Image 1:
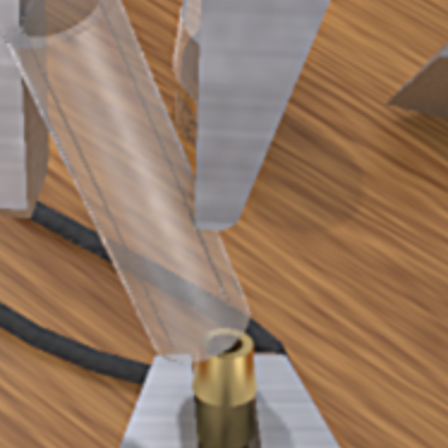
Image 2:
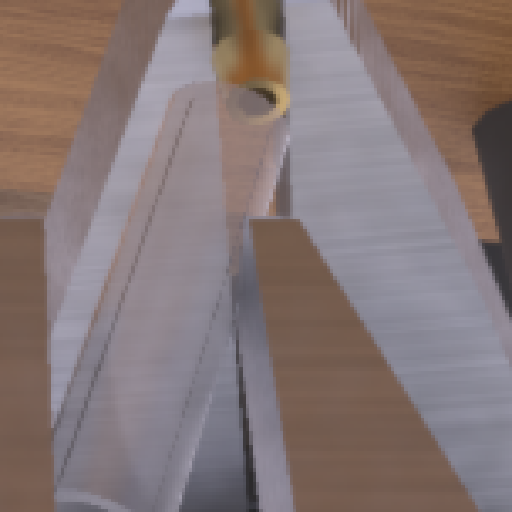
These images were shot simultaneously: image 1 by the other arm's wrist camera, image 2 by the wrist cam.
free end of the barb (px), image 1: (226, 343)
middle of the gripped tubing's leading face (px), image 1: (201, 326)
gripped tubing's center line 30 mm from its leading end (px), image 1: (87, 75)
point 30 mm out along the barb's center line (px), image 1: (239, 56)
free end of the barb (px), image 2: (257, 102)
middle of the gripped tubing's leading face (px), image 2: (229, 119)
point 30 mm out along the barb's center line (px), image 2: (307, 407)
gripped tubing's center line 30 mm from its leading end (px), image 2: (121, 447)
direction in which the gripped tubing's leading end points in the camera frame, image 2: [0.34, -0.71, 0.62]
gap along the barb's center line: 1.8 mm
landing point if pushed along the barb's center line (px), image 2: (227, 103)
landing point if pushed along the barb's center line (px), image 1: (200, 342)
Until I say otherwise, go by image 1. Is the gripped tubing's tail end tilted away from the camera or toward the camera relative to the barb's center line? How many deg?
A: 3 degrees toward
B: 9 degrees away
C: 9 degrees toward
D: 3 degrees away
C
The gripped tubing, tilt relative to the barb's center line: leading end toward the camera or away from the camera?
away
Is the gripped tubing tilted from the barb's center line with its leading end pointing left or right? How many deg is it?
right, 20 degrees
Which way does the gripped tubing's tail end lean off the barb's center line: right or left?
left
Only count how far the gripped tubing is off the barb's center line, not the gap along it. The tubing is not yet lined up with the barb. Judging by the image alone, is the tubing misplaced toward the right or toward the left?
Toward the left
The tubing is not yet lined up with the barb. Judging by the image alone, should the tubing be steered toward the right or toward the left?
Toward the right
